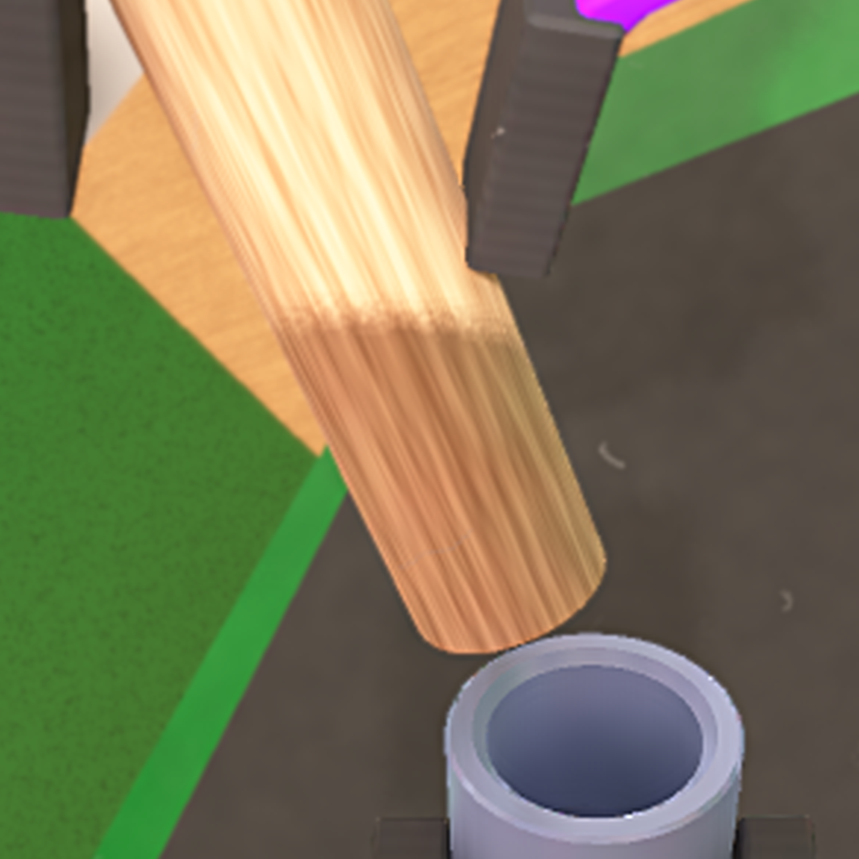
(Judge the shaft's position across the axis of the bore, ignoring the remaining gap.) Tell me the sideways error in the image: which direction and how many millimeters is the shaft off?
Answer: Left, 7.2 mm
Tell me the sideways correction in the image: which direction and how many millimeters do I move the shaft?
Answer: Right, 7.2 mm
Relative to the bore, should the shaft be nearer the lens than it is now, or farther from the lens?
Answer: Nearer
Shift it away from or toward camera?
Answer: Toward
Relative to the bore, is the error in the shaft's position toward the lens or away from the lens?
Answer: Away from the lens
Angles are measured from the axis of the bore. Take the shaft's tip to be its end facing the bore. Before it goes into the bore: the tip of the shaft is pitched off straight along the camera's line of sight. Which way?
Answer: Toward the lens
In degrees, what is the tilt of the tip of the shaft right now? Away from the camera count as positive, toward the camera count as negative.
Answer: -2°
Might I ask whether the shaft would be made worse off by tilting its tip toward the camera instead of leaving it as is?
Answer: Yes
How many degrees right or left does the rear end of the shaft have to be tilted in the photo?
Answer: 19° right.
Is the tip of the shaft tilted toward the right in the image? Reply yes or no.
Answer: yes
